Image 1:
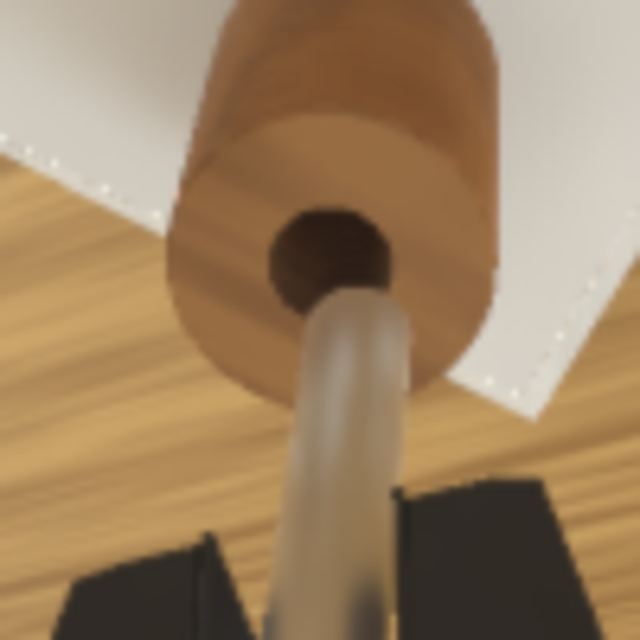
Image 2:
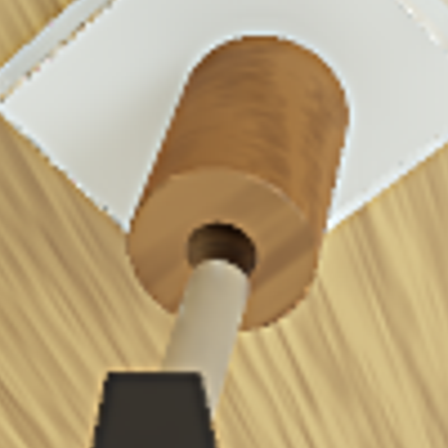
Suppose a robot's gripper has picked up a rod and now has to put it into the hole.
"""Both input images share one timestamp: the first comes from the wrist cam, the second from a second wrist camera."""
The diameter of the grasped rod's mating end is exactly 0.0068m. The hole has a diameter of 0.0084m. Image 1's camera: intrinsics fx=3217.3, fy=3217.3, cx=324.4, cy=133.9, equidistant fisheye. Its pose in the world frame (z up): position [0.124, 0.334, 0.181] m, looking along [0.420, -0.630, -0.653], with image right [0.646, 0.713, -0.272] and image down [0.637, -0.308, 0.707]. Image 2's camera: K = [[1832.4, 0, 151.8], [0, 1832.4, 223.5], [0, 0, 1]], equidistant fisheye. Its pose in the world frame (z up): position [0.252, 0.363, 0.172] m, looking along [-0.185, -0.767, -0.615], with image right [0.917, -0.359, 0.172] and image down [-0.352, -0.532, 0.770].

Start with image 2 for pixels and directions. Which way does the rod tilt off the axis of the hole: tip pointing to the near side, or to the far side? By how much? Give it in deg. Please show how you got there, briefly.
If it were straight, the rod would be seen about 34° from end-on
It's seen about 34° from end-on
Its back end leans 34 - 34 = 0°
So: 0°
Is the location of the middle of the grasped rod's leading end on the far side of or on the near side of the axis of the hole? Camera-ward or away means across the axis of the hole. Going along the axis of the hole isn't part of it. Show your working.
Image 2: tip at (218, 286), hole at (221, 254)
Image 1: tip at (358, 335), hole at (330, 265)
Let g be the gap along the axis, d the offset away from image 2's camera, and s the offset to the right in image 2
s ≈ 0.8 mm
In image 2 it looks 3.5 mm out along the axis: 0.55 g + 0.84 d = 3.5
In image 1 it looks 2.3 mm across the axis (right is positive): -0.98 d + 0.18 s = 2.3
Solving: g = 9.7 mm, d = -2.2 mm
So: Near side
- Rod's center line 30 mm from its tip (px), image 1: (334, 559)
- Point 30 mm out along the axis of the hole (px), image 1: (303, 468)
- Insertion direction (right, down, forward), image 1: [0.05, -0.35, 0.93]
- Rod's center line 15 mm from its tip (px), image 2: (194, 365)
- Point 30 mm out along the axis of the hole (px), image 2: (172, 409)
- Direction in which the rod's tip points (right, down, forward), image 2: [0.19, -0.51, 0.84]
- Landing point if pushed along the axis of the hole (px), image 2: (232, 240)
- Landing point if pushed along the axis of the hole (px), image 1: (365, 275)
